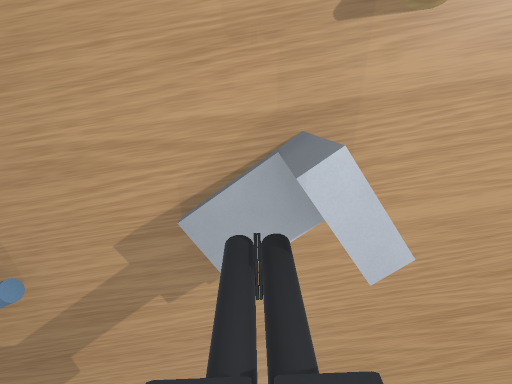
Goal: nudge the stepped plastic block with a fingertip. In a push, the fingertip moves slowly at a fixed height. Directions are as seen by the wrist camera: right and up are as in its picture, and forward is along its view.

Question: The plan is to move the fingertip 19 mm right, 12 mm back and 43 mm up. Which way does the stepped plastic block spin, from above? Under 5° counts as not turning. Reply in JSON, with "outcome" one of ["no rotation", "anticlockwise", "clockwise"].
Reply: {"outcome": "clockwise"}
